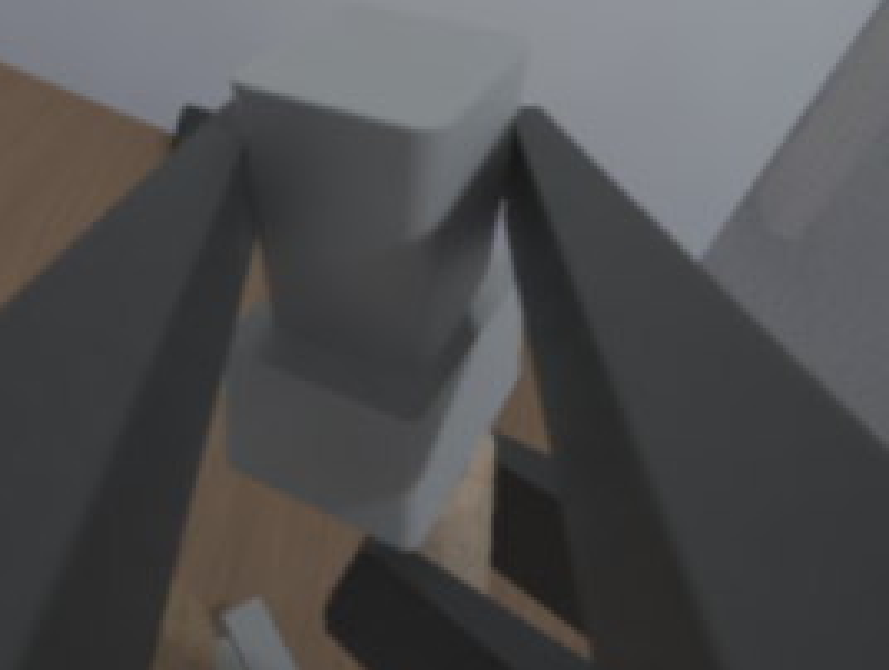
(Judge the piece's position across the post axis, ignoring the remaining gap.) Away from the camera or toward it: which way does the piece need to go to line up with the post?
away

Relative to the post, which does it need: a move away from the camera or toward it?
away

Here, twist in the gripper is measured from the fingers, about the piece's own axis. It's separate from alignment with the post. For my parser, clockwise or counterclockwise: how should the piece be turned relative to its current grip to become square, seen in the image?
counterclockwise

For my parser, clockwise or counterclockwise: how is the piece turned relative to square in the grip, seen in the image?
clockwise

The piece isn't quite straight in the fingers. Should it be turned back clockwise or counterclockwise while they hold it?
It should be turned back counterclockwise, 27 degrees.

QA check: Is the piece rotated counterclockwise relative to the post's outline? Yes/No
No

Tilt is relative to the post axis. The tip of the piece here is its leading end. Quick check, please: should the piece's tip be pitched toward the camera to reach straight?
Yes

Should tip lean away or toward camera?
toward

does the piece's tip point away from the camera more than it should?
yes

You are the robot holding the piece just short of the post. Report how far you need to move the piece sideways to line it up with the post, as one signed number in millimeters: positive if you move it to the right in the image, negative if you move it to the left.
+7.7 mm
